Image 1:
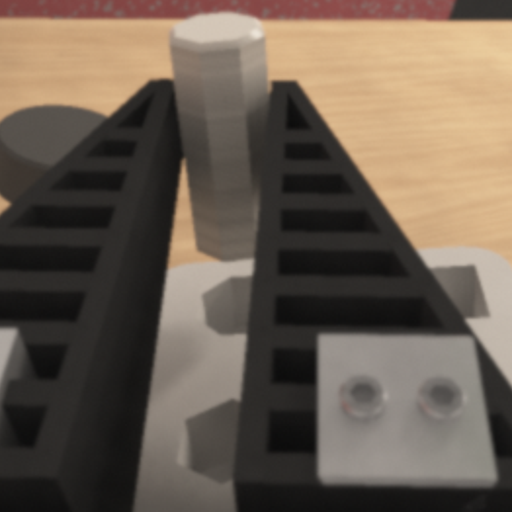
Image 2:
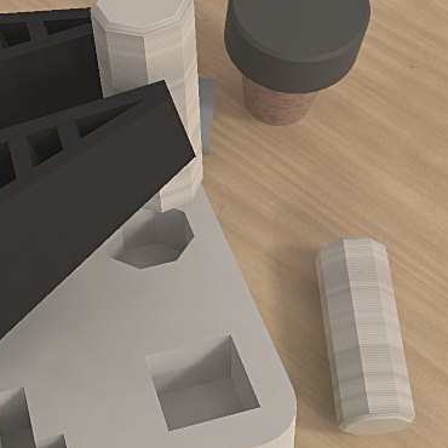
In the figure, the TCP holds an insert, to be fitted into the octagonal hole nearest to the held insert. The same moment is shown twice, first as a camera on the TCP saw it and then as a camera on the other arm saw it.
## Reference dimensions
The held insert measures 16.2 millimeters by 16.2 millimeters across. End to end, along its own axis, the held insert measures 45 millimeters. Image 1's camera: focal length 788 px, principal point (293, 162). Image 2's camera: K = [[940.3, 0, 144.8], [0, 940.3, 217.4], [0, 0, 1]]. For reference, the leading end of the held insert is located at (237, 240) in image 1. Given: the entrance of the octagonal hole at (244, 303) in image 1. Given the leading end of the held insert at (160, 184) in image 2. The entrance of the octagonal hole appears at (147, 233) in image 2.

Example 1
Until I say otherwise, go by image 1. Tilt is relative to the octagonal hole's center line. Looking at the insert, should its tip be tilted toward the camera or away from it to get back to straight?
toward

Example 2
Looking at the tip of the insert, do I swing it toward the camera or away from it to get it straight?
Toward

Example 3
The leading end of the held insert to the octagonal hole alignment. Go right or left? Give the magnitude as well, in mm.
0.4 mm left

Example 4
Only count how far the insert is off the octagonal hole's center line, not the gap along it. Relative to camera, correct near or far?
Near

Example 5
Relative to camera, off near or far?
Far

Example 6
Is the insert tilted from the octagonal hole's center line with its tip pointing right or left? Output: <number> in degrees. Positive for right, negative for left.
-2.3

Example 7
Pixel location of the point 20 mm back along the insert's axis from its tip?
(228, 152)

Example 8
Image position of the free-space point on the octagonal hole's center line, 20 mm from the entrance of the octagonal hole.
(231, 220)

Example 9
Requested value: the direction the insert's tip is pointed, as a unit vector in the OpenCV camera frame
[0.05, 0.87, 0.49]

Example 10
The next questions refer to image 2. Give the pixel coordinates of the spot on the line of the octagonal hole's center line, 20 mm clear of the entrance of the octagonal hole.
(139, 163)

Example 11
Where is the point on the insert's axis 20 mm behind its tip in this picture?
(152, 110)

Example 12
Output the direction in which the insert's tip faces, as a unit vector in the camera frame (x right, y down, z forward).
[0.08, 0.67, 0.74]

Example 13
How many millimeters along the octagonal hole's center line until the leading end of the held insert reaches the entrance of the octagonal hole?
12.9 mm

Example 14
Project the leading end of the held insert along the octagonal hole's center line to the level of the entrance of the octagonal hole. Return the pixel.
(163, 229)

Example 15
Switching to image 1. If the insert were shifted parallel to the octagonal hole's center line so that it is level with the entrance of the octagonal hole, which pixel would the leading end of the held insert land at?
(244, 292)
